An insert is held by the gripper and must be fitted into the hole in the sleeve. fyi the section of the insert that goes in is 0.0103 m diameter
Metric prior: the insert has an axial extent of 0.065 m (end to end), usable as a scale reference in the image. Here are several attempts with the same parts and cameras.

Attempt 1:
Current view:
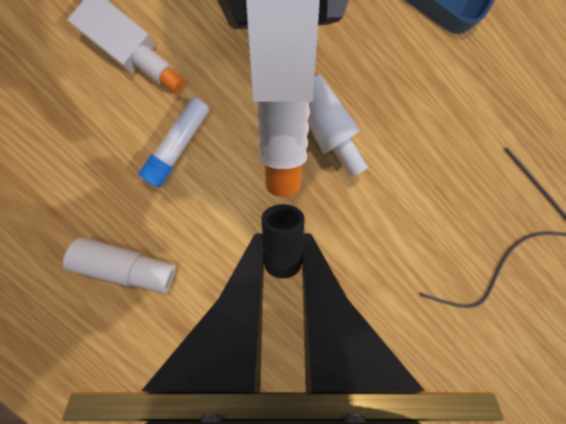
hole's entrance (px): (282, 216)
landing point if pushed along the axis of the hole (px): (282, 216)
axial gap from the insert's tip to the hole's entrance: 1.2 cm

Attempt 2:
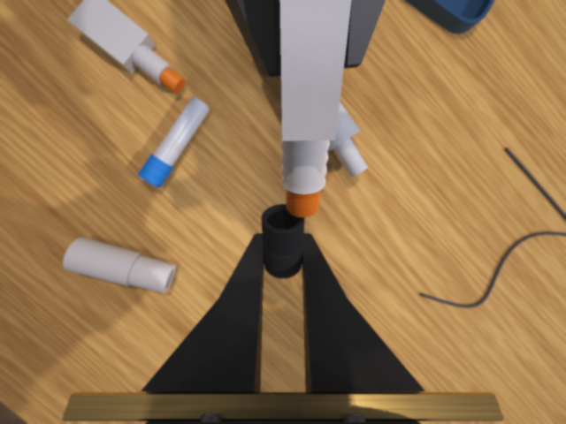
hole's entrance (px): (282, 216)
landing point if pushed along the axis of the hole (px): (301, 214)
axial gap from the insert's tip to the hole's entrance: 0.3 cm

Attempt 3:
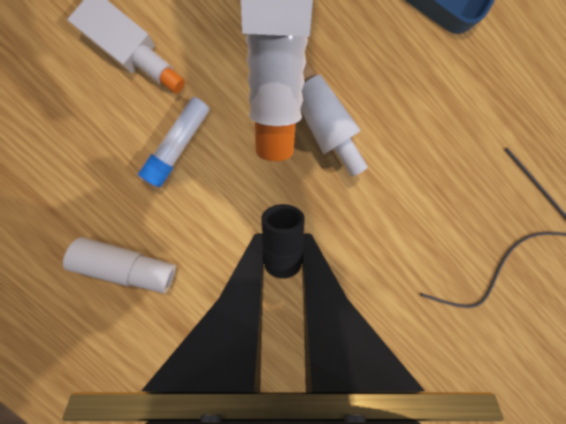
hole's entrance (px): (282, 216)
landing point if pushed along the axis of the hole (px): (275, 215)
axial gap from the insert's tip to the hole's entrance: 2.3 cm

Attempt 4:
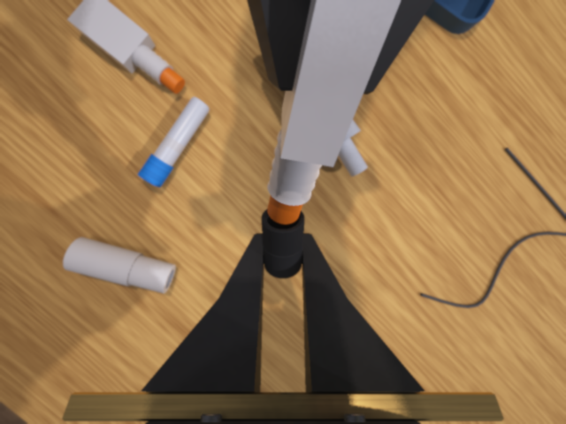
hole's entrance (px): (282, 216)
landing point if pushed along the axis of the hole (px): (282, 216)
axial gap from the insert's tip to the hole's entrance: 0.2 cm

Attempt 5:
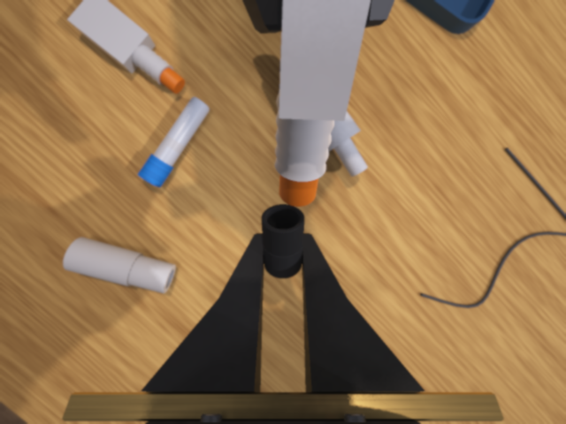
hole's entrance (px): (282, 216)
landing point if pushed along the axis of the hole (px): (295, 226)
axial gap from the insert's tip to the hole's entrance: 1.3 cm

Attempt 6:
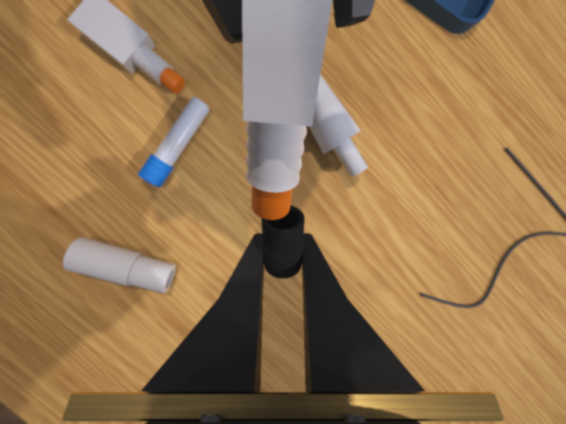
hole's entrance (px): (282, 216)
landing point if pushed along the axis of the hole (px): (271, 238)
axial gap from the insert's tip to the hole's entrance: 1.2 cm

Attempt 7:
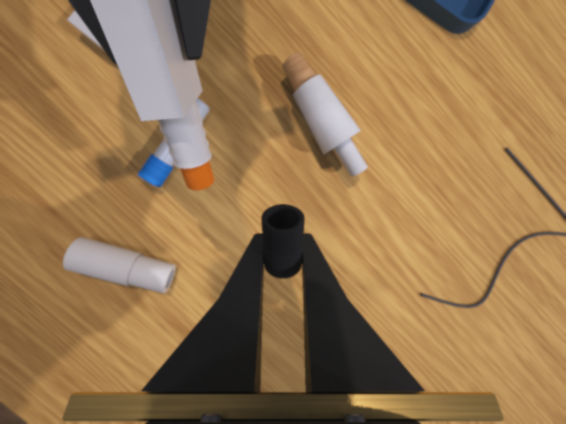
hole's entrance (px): (282, 216)
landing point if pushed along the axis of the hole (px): (201, 186)
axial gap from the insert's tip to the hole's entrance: 0.2 cm

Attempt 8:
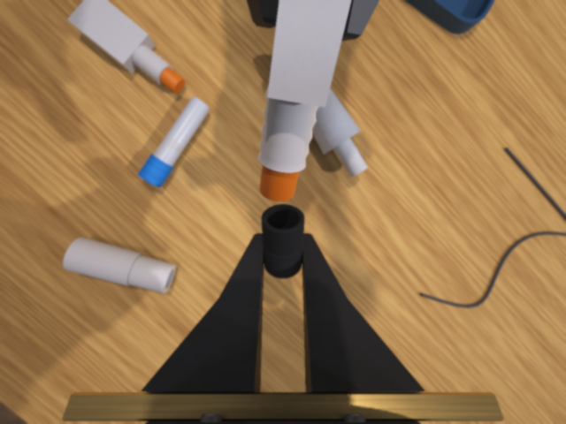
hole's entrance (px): (282, 216)
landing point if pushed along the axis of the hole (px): (277, 220)
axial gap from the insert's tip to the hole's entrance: 1.1 cm
